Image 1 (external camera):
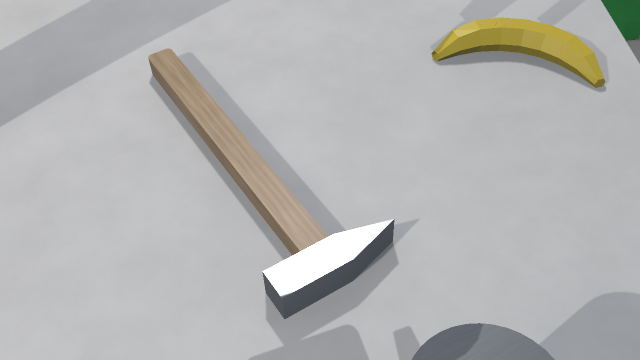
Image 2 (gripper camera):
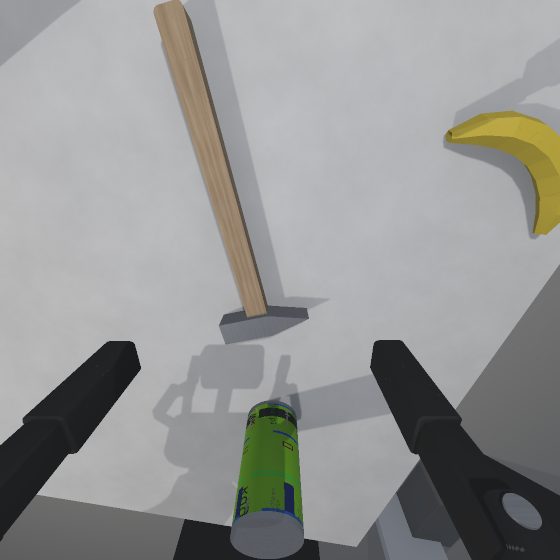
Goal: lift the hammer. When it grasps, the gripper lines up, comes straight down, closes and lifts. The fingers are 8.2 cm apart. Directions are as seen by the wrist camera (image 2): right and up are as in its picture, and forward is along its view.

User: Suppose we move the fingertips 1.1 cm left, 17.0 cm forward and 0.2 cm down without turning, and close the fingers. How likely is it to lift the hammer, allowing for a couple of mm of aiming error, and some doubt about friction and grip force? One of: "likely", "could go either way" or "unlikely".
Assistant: could go either way
